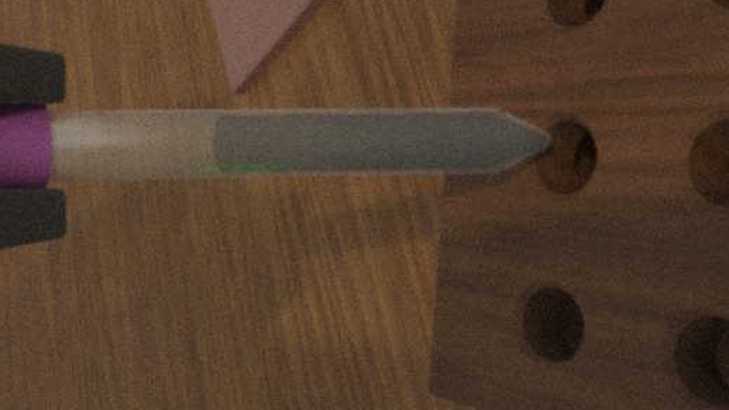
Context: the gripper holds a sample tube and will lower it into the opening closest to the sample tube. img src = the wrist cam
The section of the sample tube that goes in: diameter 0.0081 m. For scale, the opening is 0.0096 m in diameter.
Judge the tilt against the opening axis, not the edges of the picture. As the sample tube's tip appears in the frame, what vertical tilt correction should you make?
Tip tilted down

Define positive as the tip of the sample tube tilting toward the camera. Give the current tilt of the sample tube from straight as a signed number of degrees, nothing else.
9

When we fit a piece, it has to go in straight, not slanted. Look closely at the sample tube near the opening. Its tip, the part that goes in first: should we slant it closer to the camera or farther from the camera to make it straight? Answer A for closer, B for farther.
B

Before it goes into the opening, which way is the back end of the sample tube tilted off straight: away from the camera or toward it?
The back end is tilted 9° away from the camera.

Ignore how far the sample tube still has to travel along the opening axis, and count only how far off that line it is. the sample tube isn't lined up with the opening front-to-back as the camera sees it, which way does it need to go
forward, toward the camera

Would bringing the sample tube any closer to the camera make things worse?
No

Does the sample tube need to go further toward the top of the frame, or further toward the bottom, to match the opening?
Further toward the bottom

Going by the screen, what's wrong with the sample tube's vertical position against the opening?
It's high

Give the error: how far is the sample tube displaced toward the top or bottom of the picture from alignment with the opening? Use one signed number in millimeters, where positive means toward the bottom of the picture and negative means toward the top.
-2.0 mm
